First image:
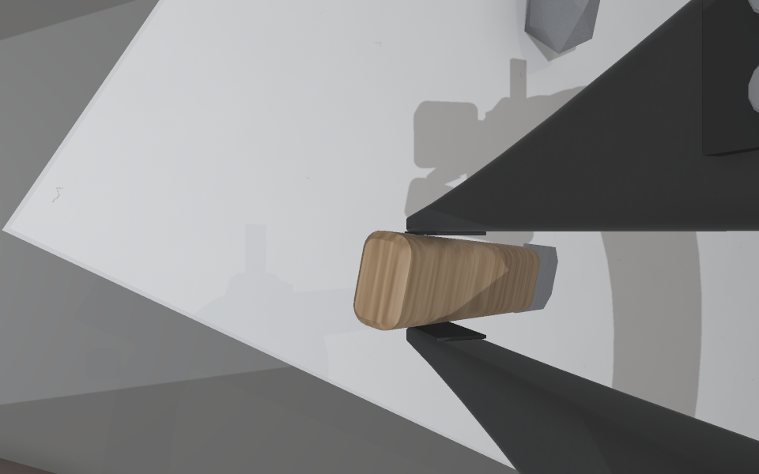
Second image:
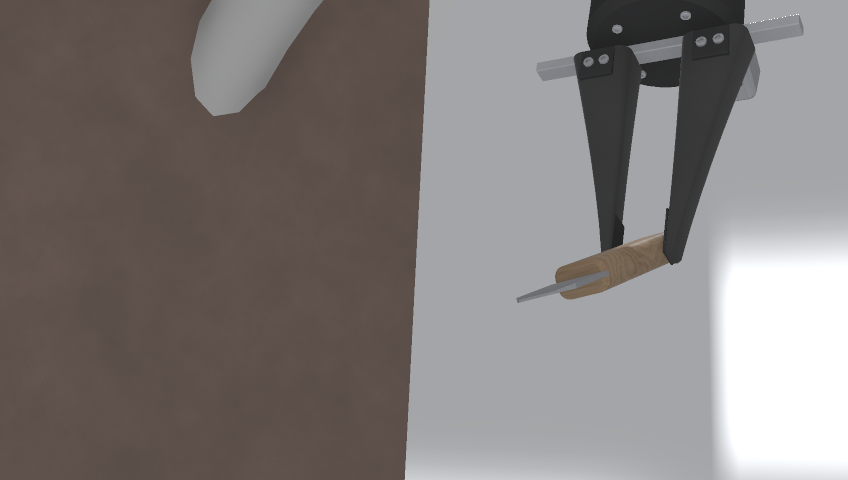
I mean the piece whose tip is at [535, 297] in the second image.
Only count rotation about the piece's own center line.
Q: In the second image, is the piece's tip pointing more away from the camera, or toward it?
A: toward
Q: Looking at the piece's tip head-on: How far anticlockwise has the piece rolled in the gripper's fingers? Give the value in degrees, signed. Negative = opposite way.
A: 10
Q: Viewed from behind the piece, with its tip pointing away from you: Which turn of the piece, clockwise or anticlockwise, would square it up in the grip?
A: anticlockwise
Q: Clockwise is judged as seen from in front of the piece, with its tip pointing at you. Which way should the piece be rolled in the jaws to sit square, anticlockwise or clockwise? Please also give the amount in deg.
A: clockwise, 10°
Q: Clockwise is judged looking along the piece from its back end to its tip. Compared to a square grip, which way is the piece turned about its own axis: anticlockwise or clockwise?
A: clockwise
